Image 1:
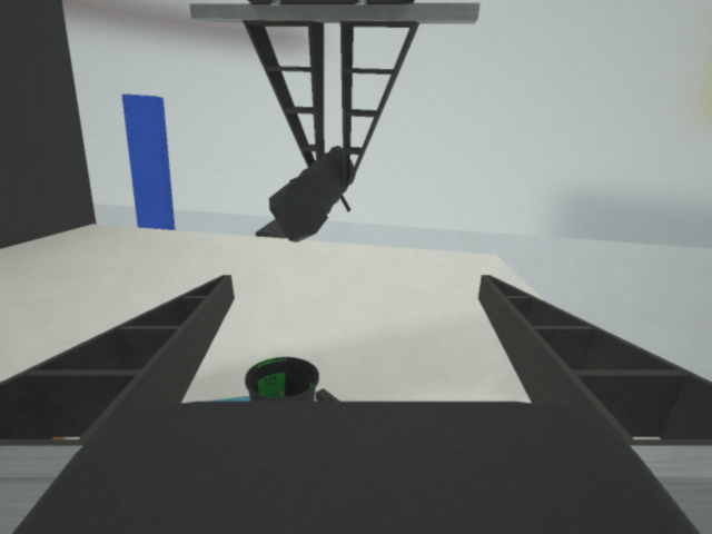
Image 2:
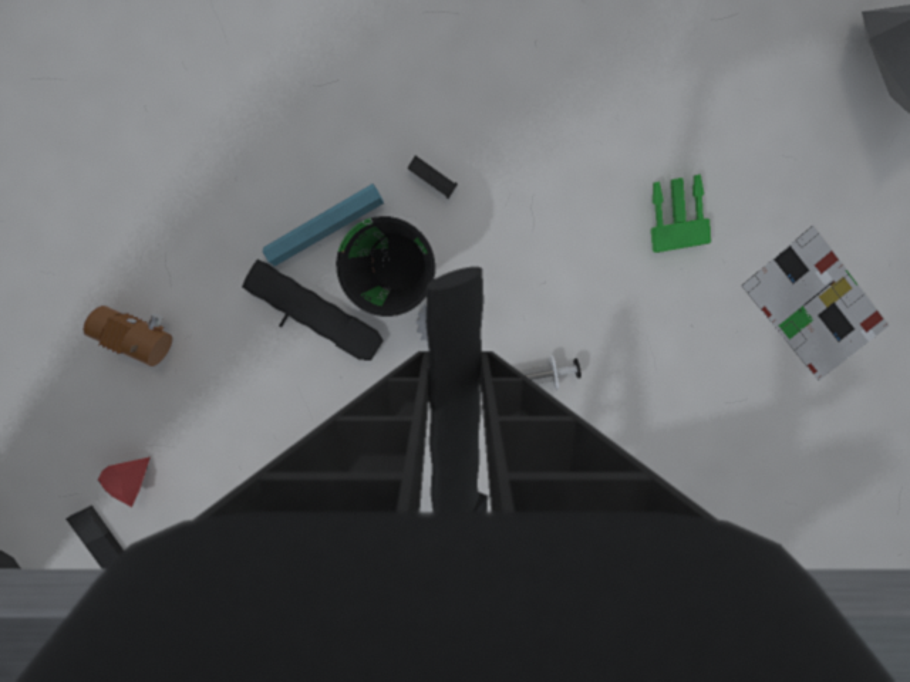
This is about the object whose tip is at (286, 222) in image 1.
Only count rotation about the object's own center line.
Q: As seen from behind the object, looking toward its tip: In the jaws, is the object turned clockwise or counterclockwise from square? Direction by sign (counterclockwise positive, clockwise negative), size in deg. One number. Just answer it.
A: -30
